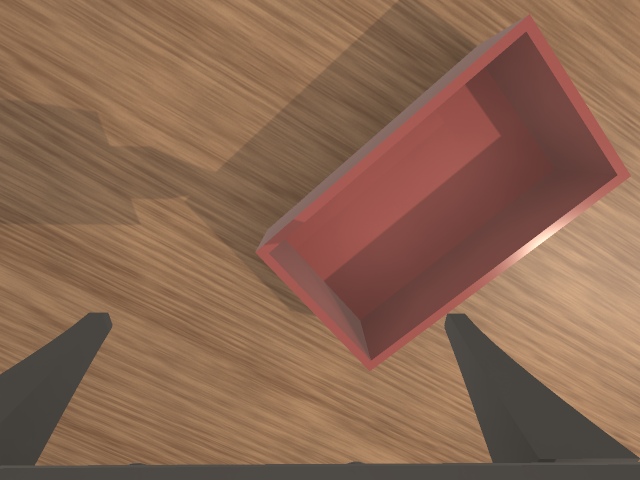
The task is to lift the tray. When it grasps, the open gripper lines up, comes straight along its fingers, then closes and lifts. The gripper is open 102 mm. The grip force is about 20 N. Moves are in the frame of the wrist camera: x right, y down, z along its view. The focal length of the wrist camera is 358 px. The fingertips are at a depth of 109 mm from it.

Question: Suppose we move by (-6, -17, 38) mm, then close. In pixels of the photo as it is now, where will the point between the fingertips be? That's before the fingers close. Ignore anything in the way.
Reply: (276, 257)

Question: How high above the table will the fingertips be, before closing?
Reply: 46 mm

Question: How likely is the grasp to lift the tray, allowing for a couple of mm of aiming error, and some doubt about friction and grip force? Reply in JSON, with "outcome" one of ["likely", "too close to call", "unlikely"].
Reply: {"outcome": "unlikely"}

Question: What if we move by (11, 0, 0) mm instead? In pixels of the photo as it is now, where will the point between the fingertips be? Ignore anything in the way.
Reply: (317, 318)

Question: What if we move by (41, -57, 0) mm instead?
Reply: (415, 133)
